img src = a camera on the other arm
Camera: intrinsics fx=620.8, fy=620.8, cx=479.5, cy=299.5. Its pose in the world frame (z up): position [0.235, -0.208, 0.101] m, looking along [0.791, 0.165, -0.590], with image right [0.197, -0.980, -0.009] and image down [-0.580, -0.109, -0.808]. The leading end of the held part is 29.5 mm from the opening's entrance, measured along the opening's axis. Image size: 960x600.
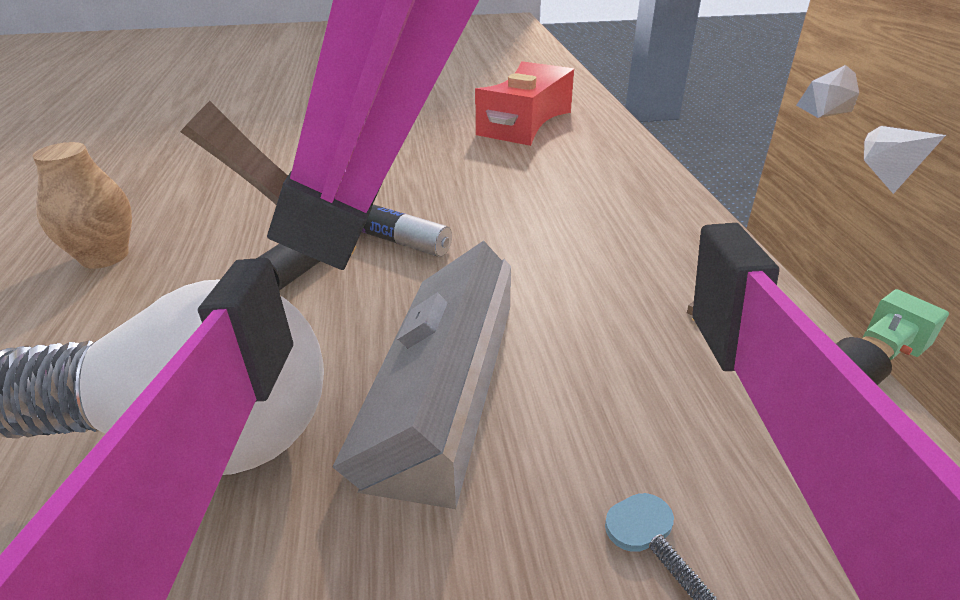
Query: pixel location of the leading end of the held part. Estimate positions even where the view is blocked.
[353, 251]

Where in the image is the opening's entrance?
[417, 315]

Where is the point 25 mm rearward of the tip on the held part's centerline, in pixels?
[290, 197]

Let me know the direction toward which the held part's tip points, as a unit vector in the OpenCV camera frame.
[0.66, 0.60, 0.45]

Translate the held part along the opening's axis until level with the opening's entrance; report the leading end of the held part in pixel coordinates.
[417, 314]

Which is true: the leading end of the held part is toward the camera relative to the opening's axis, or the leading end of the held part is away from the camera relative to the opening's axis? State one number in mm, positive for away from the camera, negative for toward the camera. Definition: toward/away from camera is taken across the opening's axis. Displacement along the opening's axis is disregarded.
0.9

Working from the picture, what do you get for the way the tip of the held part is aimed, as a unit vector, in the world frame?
[0.14, -0.63, -0.76]

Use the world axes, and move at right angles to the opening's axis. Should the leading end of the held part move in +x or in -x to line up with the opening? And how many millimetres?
1.0 mm -x

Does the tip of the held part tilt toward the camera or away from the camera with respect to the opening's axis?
Away

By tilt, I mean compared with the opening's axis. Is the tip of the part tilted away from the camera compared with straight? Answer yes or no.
yes

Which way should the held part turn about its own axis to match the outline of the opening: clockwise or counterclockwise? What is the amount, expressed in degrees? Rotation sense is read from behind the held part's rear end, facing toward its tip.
Unclear from this view: probably between 20° clockwise and 17° counterclockwise. A closer look or another angle would help.

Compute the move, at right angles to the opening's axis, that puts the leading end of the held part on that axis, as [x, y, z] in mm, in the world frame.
[-1.0, -0.2, 0.2]

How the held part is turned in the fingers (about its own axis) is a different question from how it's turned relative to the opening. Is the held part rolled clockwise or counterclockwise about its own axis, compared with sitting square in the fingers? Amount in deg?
Hard to tell from this view: probably between 35° clockwise and 2° counterclockwise. A closer look or another angle would help.

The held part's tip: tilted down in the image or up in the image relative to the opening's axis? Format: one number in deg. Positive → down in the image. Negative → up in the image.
-4

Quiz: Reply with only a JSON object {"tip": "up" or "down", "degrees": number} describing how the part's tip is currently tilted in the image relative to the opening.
{"tip": "up", "degrees": 4}
